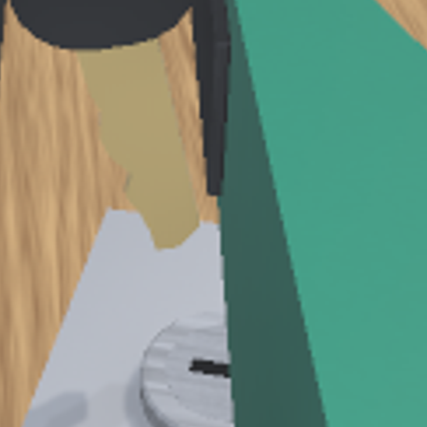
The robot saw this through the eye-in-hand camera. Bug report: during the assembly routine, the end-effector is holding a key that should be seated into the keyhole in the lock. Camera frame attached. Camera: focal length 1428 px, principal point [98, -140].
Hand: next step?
Swing the key's rear end 8° to the right and 8° away from the viewer, pivoting on its leading end. Roll it 14° clockwise, as seen from its rear end. Move the key 6.7 mm to the right and 7.0 mm toward the viewer. Then slide it straight in.

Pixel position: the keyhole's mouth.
[228, 370]

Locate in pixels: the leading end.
[166, 242]

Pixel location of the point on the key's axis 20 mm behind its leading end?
[135, 116]

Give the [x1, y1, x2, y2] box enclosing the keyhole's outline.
[188, 357, 268, 384]

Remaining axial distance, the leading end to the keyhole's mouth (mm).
12.5 mm

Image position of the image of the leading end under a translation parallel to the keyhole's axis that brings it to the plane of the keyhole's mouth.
[169, 325]
